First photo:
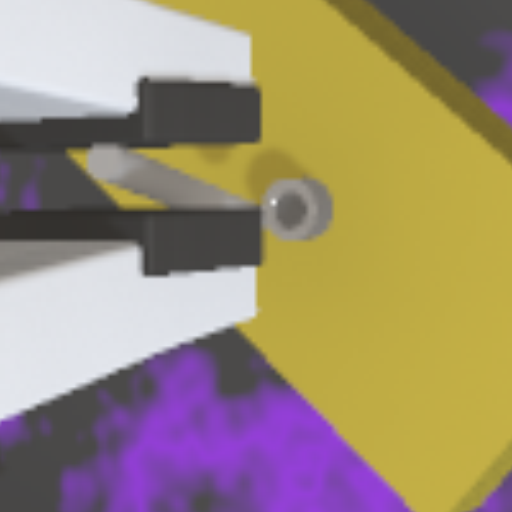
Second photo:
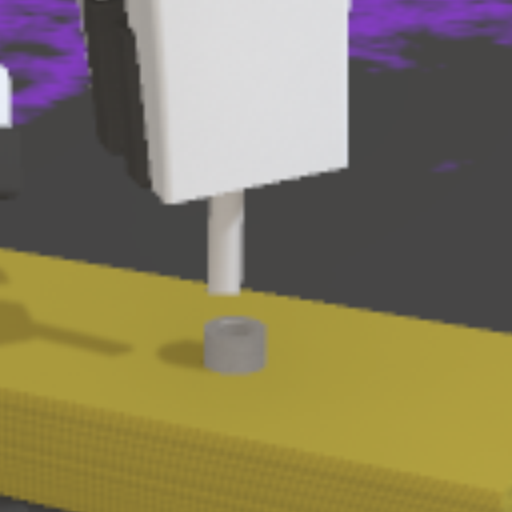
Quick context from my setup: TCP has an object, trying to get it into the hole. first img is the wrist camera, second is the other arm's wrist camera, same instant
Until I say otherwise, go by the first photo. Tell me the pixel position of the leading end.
(251, 220)
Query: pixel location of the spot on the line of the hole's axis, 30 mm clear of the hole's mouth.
(156, 218)
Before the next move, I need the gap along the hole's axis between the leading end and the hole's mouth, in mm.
6
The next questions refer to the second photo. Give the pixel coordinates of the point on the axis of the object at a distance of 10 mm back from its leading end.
(226, 213)
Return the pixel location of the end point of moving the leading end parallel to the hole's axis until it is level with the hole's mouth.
(222, 334)
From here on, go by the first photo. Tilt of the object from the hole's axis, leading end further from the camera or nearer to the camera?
further
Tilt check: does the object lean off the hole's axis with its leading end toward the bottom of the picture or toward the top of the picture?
down
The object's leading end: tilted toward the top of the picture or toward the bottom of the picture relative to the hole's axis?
down
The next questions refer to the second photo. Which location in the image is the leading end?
(223, 292)
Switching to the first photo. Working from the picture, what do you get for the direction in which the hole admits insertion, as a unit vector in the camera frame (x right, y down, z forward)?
[0.52, -0.02, 0.86]
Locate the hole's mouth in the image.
(288, 209)
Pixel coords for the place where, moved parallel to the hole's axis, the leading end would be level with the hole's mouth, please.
(275, 218)
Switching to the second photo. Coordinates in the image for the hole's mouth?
(235, 328)
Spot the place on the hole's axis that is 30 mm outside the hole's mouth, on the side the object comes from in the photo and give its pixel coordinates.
(240, 104)
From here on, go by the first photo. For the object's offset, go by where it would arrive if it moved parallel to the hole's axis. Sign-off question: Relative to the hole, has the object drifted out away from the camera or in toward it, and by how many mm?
Out away from the camera, 2 mm
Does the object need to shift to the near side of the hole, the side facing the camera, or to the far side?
near
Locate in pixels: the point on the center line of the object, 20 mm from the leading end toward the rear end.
(176, 189)
